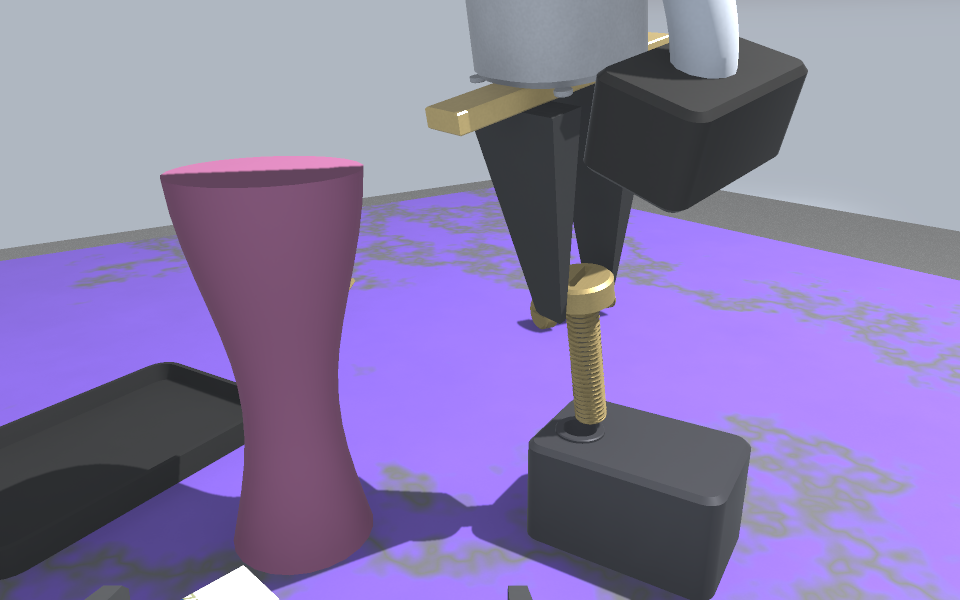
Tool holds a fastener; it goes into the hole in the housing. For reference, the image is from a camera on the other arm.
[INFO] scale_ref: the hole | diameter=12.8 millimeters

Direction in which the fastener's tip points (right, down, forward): [0.14, 0.88, 0.45]
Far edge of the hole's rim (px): [580, 419]
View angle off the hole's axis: 60.2°
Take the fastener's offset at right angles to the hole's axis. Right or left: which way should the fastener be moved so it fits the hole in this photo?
left
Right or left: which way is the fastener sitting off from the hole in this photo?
right
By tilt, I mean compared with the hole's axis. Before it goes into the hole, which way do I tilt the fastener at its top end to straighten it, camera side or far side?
Far side
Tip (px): [590, 415]
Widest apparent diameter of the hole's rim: 35 px
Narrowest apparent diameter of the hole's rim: 17 px
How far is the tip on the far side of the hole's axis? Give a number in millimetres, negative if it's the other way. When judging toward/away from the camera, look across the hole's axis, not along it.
+4.1
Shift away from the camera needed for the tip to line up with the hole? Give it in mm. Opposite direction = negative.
-4.1
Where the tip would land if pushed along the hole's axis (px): [590, 423]
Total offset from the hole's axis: 5.6 mm
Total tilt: 10.5°
